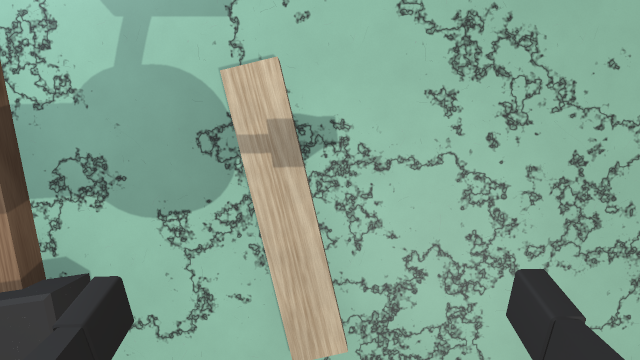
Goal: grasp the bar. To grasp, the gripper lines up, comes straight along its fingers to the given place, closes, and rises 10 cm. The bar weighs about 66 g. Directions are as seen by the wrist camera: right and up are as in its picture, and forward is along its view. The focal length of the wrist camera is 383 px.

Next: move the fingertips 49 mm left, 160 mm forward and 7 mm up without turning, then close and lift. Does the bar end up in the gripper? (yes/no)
yes

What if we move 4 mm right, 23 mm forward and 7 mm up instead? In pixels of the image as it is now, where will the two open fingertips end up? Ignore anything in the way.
[173, 257] and [488, 252]

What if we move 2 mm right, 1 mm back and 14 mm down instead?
[134, 348] and [519, 342]
